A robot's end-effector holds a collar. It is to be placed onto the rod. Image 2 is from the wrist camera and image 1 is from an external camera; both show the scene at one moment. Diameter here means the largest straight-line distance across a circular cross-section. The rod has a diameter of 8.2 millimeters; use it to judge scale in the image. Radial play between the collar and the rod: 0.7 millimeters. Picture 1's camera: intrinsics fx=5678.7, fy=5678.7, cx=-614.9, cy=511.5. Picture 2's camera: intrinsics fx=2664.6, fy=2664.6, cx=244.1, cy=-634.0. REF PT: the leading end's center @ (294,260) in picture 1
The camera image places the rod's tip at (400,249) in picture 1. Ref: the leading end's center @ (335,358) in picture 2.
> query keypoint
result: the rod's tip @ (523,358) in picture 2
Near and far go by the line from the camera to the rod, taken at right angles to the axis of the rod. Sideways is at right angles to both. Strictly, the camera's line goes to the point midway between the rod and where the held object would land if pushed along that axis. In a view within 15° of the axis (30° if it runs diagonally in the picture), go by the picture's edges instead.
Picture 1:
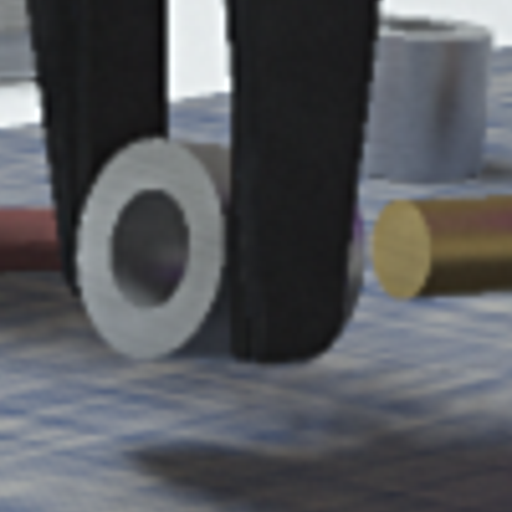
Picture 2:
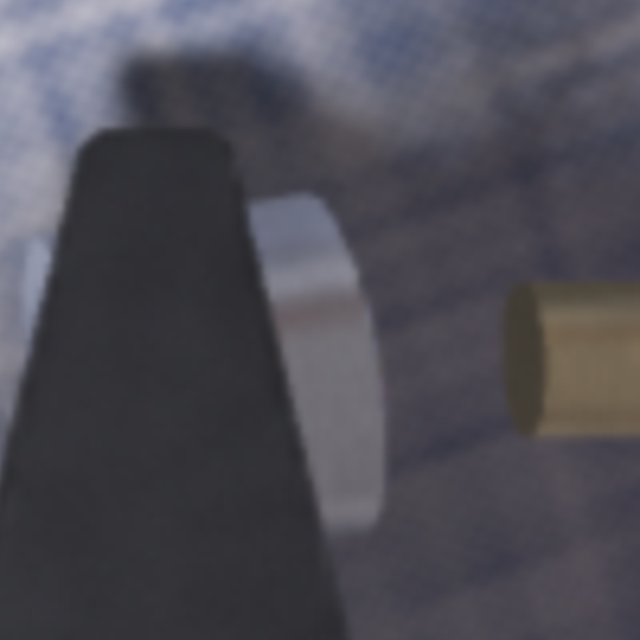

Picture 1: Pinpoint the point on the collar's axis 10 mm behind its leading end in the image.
(200,252)

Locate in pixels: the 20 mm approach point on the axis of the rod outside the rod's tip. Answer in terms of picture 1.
(194,259)

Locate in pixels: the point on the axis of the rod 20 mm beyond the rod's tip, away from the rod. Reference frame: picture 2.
(164,361)

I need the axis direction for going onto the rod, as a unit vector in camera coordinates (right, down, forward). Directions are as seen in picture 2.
[0.98, 0.07, 0.20]

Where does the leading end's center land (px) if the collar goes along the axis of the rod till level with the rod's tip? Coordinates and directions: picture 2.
(520,357)

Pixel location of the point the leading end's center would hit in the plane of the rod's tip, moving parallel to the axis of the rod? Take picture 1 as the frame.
(401,254)

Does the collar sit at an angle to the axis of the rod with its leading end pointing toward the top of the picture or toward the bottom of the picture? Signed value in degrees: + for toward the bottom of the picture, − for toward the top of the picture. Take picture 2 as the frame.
-9

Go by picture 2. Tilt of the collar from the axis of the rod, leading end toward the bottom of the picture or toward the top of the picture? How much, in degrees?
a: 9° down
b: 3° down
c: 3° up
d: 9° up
d

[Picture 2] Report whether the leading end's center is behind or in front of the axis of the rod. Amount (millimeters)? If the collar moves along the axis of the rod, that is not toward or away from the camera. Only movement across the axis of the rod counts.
0 mm

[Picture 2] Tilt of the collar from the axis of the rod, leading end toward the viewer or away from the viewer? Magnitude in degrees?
2° away

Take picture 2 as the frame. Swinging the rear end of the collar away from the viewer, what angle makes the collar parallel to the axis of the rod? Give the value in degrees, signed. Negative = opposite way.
+2
